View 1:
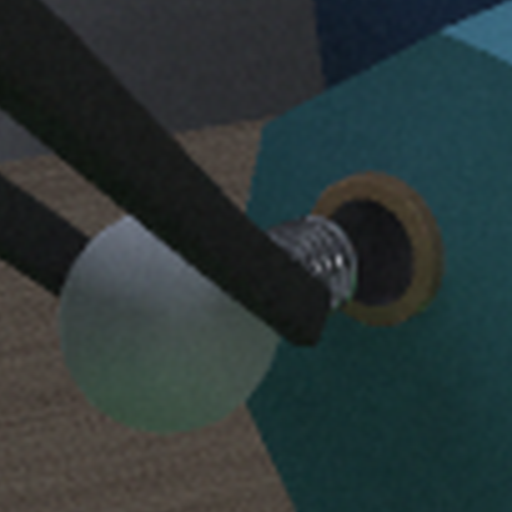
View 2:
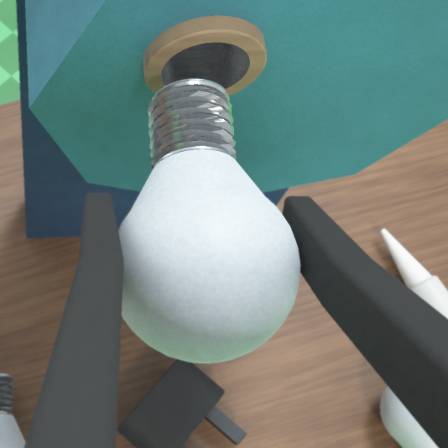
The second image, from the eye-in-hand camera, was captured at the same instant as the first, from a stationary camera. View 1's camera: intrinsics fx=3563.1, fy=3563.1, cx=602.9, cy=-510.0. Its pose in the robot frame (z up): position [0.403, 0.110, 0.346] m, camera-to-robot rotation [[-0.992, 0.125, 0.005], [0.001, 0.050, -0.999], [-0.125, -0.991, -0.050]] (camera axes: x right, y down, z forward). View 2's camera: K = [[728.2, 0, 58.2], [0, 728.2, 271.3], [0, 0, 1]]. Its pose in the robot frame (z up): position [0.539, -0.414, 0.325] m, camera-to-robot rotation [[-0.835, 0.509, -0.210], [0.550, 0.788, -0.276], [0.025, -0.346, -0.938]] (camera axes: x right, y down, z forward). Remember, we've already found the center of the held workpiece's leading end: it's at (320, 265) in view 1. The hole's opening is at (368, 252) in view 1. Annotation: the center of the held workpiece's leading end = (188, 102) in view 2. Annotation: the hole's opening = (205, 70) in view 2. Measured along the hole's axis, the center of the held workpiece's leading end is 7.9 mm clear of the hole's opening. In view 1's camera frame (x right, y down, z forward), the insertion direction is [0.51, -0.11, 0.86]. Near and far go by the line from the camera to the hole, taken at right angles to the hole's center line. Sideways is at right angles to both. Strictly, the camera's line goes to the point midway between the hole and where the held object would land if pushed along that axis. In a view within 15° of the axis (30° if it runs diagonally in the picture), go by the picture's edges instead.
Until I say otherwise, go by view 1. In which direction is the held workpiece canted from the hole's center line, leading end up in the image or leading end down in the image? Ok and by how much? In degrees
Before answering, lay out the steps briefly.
Leading end at (320, 265)
50 mm back along its center line: (115, 338)
If it were straight, that would be at (131, 361)
The difference has a component of 27.4 px up in the image
At about 6.65 px/mm, that's 27.4 / 6.65 = 4.1 mm
Its rear end leans asin(4.1 / 50) = 5° that way, so its leading end points down in the image
Answer: down, 5 degrees
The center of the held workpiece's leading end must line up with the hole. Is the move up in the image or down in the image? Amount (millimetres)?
down, 1.8 mm
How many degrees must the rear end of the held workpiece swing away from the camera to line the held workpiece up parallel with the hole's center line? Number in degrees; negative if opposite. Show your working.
If it were straight, the held workpiece would be seen about 39° from end-on
It's seen about 41° from end-on
Its rear end leans 41 - 39 = 2° away from the camera, so its leading end points toward the camera
Answer: -2
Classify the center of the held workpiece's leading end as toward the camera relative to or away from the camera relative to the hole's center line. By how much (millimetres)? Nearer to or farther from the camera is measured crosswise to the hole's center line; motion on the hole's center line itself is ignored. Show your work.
View 1: leading end at (320, 265), hole at (368, 252)
View 2: leading end at (188, 102), hole at (205, 70)
Let g be the gap along the axis, d the offset away from view 1's camera, and s the offset downward in view 1
s ≈ -1.8 mm
In view 1 it looks 8.0 mm out along the axis: 0.62 g + 0.78 d = 8.0
In view 2 it looks -4.1 mm across the axis (right is positive): -0.99 d + 0.11 s = -4.1
Solving: g = 7.9 mm, d = 3.9 mm
Answer: away, 3.9 mm
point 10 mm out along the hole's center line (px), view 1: (334, 270)
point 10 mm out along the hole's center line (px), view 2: (210, 111)
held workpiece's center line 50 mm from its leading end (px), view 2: (207, 333)
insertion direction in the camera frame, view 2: [-0.05, -0.94, 0.35]
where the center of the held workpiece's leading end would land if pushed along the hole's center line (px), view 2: (184, 70)
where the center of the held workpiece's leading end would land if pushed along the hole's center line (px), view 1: (347, 251)
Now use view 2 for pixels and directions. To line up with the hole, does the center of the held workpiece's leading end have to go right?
yes
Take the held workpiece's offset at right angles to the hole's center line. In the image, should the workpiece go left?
No
